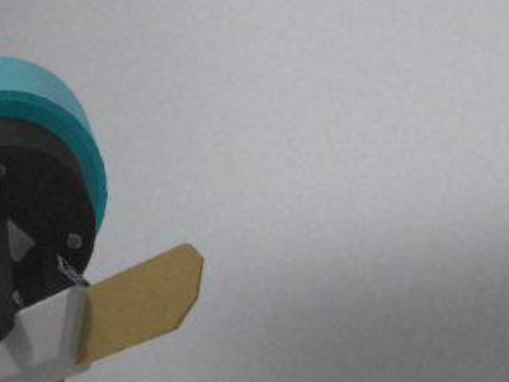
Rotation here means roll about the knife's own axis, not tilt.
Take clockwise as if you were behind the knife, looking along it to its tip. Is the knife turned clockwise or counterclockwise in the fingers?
Clockwise
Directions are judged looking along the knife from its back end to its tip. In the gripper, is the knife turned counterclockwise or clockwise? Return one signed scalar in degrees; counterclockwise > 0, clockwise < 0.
-25
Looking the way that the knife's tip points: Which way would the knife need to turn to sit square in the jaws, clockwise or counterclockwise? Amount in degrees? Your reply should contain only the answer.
25° counterclockwise
